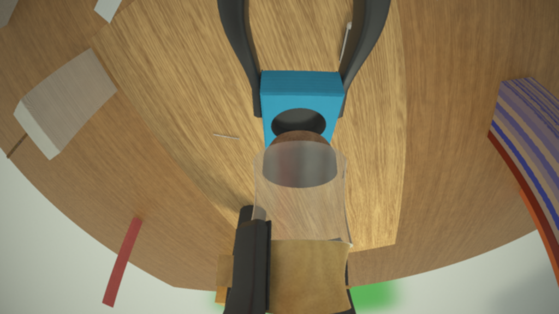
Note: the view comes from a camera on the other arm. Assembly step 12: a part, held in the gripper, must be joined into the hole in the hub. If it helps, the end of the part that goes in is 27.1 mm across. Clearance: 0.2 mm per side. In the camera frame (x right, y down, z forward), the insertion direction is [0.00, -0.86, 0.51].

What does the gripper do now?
Swing the part's tail end 2° right, pivoting on its tip. Move the part 16.1 mm to the far side. Then slide it straight in.
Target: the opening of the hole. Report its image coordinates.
(298, 126)
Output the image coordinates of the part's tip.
(299, 147)
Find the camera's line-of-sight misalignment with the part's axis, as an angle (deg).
58°
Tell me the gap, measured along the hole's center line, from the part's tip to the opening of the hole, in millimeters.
22.7 mm
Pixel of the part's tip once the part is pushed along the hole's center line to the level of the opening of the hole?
(297, 104)
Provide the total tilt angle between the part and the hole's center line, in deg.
3°
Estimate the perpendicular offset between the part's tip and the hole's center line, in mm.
16.1 mm
